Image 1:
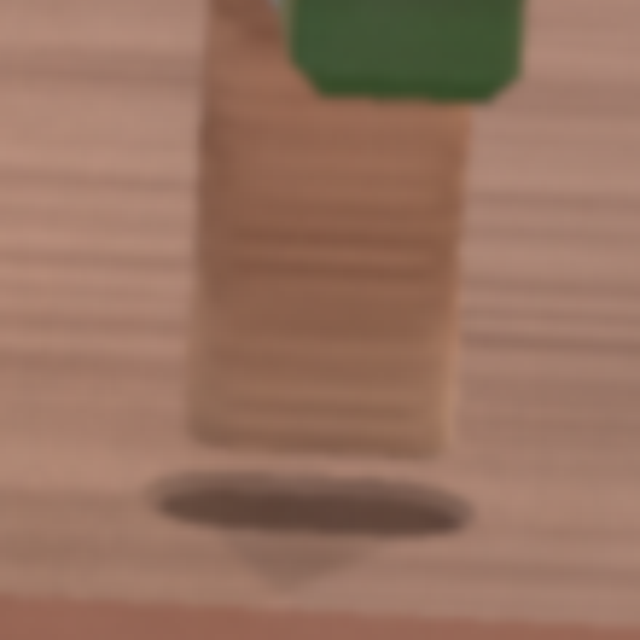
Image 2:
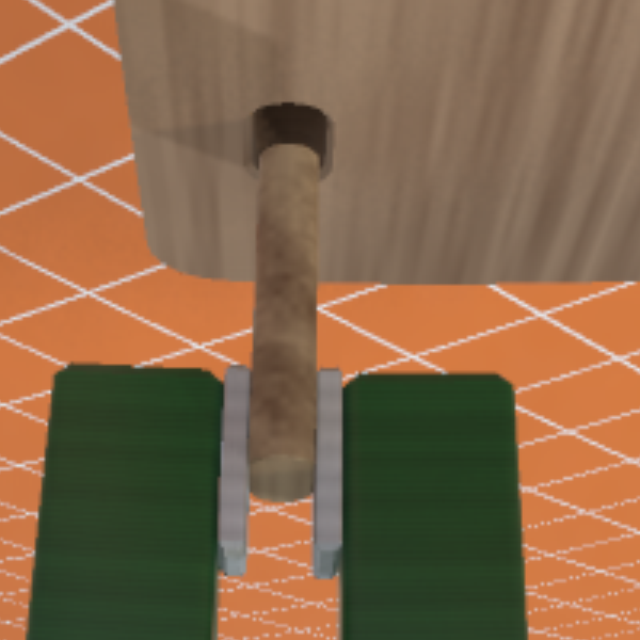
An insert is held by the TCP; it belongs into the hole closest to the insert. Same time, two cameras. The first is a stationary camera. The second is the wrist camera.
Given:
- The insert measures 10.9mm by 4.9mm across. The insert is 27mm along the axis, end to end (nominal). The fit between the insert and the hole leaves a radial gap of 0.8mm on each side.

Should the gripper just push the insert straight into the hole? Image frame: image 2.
Yes. It's lined up and straight, so guide it straight in.
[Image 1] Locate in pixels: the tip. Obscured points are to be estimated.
x=317, y=437
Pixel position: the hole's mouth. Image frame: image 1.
x=309, y=503
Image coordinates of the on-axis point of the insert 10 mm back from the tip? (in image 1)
x=331, y=198
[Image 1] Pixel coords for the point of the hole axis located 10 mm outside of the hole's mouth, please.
x=322, y=265
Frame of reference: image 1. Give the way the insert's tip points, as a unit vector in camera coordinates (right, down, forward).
[-0.04, 0.99, 0.14]
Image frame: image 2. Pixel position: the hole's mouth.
x=288, y=147
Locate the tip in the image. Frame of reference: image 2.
x=288, y=176
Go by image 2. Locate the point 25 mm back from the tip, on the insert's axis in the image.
x=281, y=457
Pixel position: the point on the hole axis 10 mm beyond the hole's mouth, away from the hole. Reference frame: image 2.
x=285, y=251
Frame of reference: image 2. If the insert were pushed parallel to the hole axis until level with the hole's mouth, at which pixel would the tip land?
x=289, y=148
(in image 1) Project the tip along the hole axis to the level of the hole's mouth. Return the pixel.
x=314, y=503
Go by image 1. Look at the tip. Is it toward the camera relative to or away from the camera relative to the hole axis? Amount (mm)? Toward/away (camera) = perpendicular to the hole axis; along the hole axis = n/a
away, 0.1 mm
